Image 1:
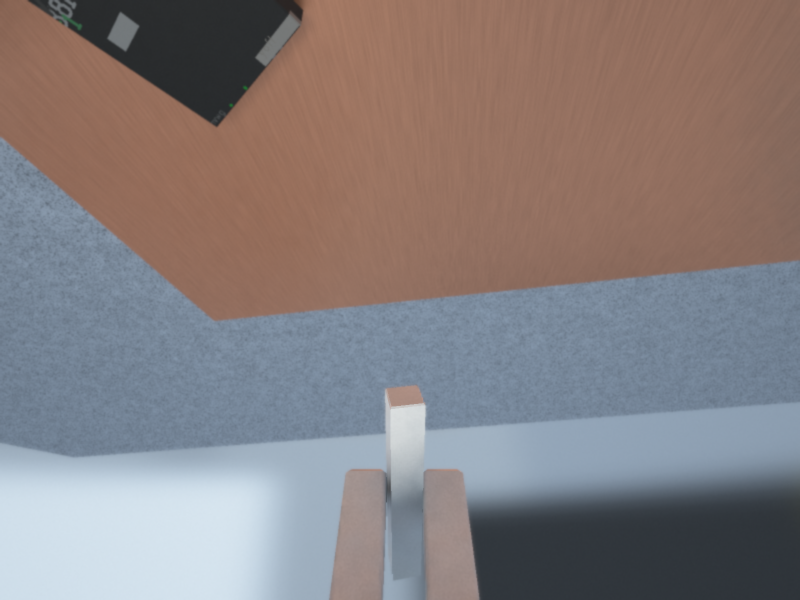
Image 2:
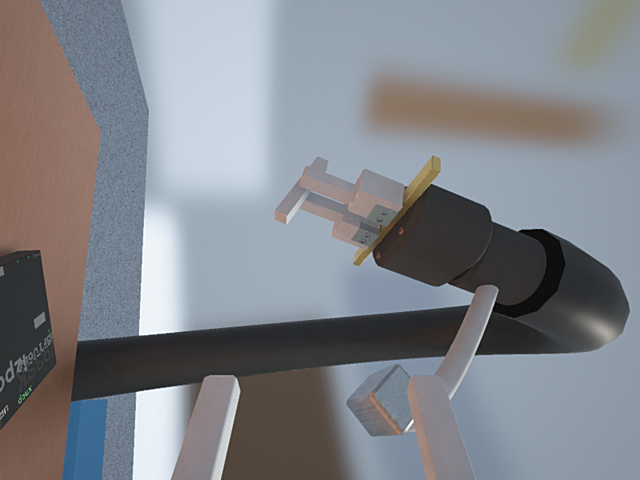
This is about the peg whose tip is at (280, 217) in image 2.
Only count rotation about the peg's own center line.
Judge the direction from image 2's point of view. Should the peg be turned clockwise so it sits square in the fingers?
yes
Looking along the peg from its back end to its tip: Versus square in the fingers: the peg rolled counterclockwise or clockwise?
clockwise
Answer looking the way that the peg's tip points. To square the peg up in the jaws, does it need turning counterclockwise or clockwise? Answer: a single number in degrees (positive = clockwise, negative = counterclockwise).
-11
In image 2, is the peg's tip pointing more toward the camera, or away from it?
toward
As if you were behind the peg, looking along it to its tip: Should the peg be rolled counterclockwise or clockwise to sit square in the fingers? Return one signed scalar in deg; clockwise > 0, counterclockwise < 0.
-11
